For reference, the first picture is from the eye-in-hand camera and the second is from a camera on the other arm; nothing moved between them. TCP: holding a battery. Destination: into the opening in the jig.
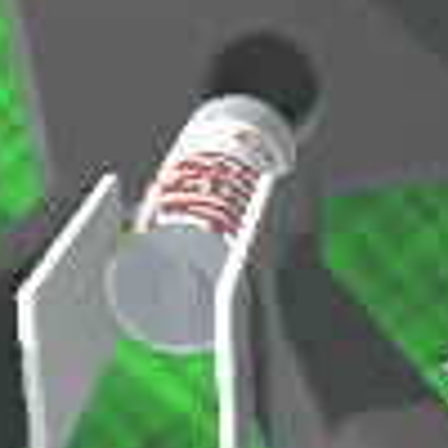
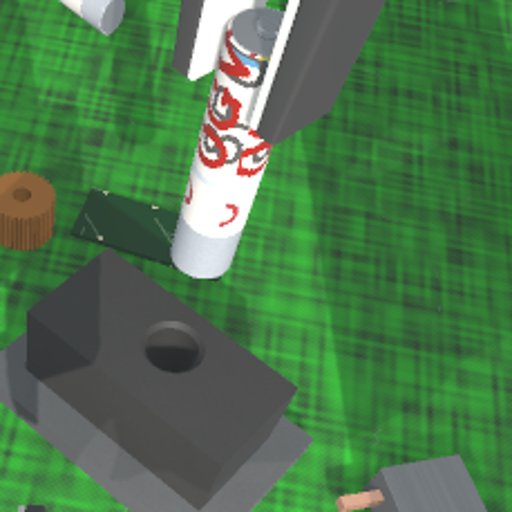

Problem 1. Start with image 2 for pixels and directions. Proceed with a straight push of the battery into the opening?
Yes. It's lined up and straight, so guide it straight in.
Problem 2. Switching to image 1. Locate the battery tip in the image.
[238, 150]
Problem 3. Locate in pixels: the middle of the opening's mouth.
[265, 92]
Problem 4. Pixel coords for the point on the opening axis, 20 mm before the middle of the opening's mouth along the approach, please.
[250, 125]
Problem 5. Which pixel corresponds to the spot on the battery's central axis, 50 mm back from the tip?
[179, 286]
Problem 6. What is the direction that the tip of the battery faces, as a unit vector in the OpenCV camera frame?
[-0.01, -0.32, 0.95]
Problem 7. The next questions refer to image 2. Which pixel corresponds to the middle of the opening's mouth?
[173, 346]
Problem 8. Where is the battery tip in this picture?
[200, 256]
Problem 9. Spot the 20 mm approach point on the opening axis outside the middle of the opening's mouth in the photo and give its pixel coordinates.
[189, 295]
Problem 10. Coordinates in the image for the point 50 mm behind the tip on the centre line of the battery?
[268, 31]
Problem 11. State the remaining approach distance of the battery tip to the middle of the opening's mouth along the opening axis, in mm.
33 mm
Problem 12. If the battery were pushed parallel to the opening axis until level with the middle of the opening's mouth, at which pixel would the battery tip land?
[173, 346]
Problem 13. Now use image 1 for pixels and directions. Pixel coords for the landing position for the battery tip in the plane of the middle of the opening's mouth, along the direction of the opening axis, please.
[265, 92]
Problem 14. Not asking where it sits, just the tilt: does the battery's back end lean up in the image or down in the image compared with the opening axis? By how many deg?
0 degrees
